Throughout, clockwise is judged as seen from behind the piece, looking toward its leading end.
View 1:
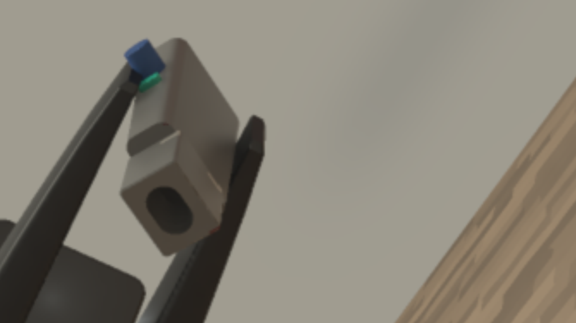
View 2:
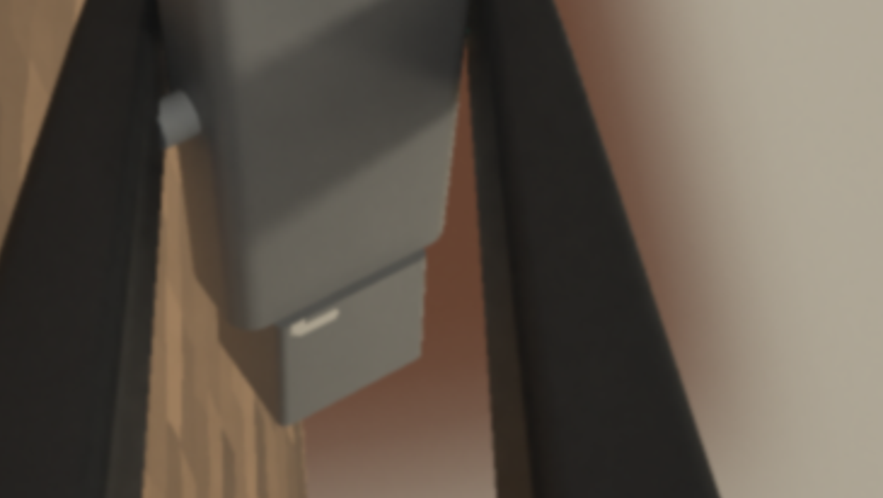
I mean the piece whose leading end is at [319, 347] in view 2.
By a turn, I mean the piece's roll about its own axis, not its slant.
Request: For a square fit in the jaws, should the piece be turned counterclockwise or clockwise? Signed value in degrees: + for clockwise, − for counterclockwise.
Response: 32
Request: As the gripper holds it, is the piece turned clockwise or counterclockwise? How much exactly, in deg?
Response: Counterclockwise, 32°
